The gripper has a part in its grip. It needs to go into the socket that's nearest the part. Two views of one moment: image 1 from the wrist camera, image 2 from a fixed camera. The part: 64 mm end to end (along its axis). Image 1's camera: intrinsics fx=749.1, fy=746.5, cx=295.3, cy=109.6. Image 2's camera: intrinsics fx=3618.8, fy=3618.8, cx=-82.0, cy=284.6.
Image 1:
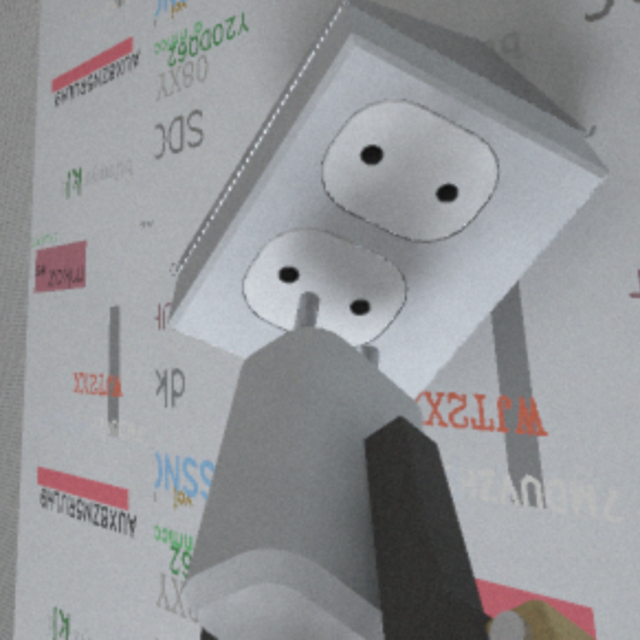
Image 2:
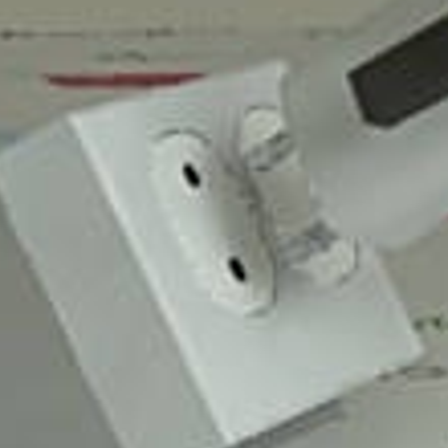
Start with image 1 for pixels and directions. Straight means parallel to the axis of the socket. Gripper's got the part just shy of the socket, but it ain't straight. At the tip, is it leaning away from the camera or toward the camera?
Toward

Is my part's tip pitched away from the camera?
No.

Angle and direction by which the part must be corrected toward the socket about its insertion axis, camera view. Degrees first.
16.4° counterclockwise

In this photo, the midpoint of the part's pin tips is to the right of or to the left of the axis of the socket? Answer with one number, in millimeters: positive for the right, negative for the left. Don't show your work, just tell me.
2.9

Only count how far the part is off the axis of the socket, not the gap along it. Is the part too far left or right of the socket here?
right
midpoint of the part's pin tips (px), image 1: x=340, y=324
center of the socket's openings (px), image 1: x=324, y=291
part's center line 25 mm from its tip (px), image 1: x=328, y=420
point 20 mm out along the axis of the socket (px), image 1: x=328, y=354
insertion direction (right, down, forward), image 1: [0.00, -0.43, 0.90]
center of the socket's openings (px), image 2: x=214, y=222
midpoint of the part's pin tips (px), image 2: x=269, y=211
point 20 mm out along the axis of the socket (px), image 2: x=302, y=176
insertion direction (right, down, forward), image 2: [-0.74, 0.40, 0.54]
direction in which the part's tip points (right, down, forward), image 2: [-0.63, 0.46, 0.62]
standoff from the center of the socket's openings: 10.5 mm
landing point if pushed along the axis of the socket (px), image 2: x=223, y=235
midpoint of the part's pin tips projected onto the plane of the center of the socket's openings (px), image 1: x=337, y=293

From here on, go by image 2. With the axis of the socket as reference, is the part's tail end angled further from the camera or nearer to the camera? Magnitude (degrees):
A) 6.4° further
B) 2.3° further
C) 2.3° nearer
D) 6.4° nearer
D

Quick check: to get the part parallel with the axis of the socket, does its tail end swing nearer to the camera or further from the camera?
further
